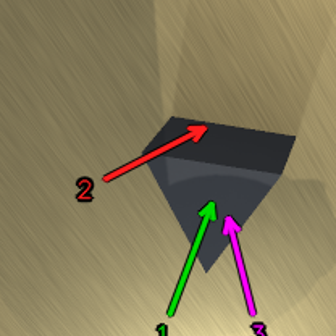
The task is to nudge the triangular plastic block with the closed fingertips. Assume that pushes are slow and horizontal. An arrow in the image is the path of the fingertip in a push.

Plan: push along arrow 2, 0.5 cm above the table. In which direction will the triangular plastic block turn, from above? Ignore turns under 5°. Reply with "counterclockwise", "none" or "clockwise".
clockwise
